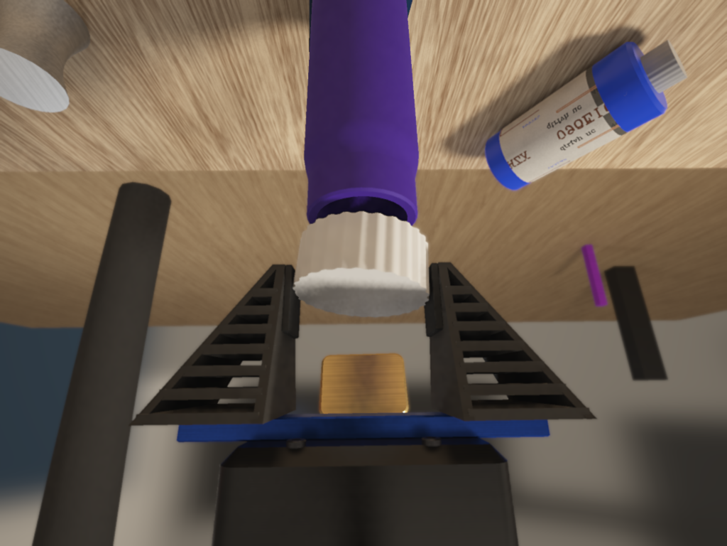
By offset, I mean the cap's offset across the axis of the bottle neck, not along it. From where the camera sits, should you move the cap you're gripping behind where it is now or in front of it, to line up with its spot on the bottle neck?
In front

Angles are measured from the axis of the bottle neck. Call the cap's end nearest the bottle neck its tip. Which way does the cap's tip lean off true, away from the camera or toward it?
Away

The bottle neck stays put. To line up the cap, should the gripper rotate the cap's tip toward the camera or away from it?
Rotate the tip 5.7° toward the camera.

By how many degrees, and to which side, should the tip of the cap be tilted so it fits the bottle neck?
4.2° to the left
